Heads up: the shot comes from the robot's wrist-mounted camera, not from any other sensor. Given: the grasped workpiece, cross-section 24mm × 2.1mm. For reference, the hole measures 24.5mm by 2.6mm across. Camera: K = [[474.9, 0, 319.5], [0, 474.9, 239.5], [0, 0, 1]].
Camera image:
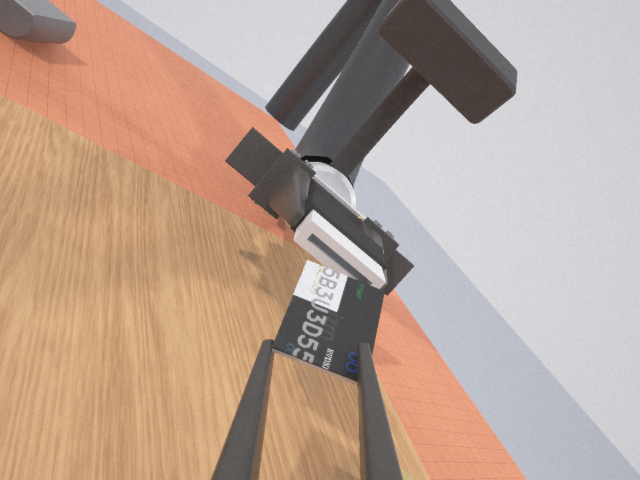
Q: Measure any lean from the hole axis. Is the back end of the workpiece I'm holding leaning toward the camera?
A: No.

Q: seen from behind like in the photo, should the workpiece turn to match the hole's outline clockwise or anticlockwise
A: clockwise

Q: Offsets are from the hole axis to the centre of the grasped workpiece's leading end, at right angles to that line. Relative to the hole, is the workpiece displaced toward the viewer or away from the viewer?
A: Away from the viewer

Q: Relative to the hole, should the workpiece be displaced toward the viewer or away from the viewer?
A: Toward the viewer

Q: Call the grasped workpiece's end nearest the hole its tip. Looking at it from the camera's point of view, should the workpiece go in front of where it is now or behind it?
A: front

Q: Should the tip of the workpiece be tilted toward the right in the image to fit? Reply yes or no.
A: no

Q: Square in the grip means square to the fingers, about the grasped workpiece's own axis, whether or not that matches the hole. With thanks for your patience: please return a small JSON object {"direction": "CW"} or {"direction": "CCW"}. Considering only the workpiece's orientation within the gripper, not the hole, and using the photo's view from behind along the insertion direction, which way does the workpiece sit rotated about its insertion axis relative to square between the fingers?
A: {"direction": "CW"}

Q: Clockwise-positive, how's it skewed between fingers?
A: +17°

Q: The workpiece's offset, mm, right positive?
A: 1.1 mm

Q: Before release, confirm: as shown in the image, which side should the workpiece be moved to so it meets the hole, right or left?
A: Left
